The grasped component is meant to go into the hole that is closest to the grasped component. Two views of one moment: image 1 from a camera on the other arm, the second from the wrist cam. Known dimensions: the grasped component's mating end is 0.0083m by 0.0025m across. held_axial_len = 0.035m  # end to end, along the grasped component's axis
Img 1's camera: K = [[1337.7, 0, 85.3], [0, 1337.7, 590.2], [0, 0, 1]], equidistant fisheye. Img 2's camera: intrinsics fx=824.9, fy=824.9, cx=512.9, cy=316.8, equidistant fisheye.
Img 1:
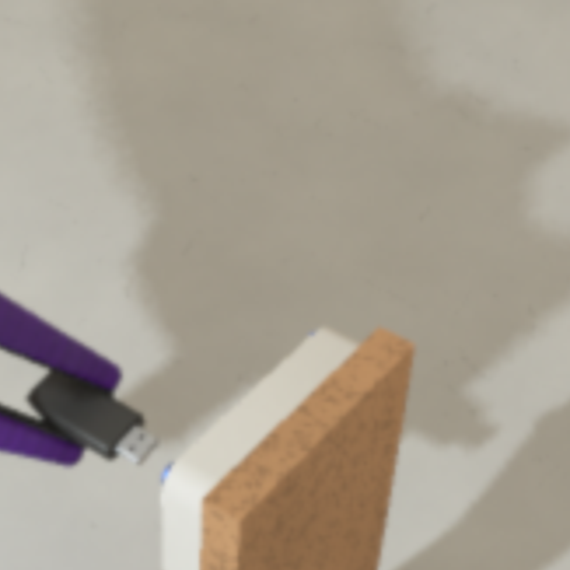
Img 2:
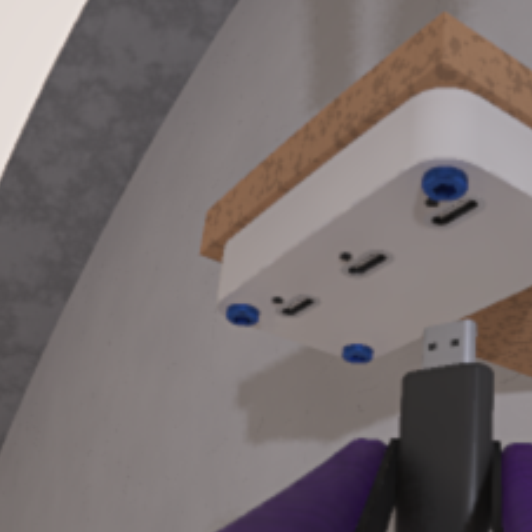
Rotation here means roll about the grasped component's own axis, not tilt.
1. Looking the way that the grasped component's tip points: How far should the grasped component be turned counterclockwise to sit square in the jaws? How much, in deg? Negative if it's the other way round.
-29

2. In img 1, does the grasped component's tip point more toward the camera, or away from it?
toward
